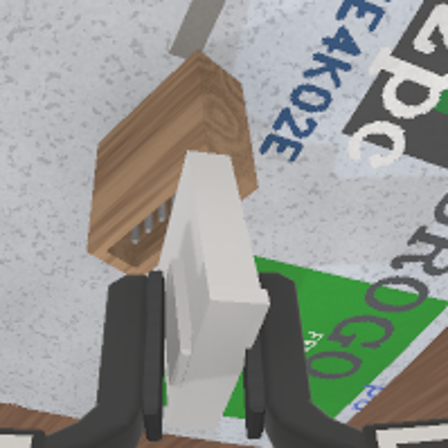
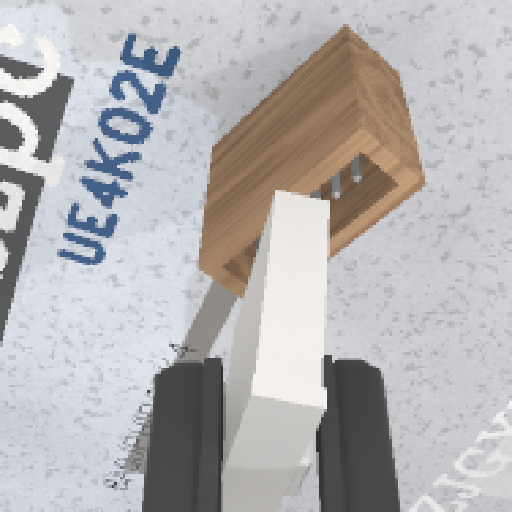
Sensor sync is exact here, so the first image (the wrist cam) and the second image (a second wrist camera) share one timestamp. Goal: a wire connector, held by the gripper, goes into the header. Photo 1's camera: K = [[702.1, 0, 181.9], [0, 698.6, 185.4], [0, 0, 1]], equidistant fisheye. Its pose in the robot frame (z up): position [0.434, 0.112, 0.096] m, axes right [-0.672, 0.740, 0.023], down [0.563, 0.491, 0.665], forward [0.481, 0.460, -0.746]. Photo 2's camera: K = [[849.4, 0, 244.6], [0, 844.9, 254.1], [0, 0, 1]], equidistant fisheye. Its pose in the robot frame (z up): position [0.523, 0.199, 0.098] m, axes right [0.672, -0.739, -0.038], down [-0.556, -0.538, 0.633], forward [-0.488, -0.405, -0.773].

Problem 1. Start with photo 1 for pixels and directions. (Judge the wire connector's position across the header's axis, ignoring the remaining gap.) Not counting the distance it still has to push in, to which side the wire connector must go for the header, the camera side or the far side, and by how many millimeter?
To the far side, 3.4 mm.

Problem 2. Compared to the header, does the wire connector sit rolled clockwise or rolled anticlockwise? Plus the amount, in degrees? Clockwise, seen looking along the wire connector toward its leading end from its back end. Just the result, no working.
anticlockwise, 30°

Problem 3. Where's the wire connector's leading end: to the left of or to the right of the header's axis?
right

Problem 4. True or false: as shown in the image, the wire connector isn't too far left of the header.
True

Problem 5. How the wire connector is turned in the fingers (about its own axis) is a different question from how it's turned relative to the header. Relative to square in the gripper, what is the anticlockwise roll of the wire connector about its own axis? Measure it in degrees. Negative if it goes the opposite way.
-13

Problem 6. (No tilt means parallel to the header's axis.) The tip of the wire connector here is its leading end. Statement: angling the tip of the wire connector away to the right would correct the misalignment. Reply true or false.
true

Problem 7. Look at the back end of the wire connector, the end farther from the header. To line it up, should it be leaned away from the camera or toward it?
Away

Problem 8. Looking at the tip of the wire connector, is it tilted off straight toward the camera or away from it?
Away
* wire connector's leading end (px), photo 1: (190, 215)
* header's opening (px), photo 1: (168, 221)
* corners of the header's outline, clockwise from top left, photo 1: (105, 251), (206, 167), (237, 189), (136, 268)
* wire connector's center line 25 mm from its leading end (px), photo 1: (212, 362)
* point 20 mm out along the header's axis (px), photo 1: (170, 337)
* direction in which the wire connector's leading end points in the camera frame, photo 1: [-0.08, -0.61, 0.79]
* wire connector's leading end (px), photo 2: (279, 266)
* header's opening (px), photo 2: (307, 227)
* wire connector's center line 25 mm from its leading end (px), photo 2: (259, 461)
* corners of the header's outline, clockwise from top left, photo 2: (222, 267), (361, 151), (399, 184), (260, 294)
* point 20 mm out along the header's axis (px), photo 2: (311, 362)
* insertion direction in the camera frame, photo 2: [0.04, -0.63, 0.77]
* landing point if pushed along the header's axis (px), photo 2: (279, 251)
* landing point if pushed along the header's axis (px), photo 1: (190, 202)

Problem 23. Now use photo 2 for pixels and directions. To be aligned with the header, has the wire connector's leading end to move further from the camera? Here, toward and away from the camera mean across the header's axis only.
no
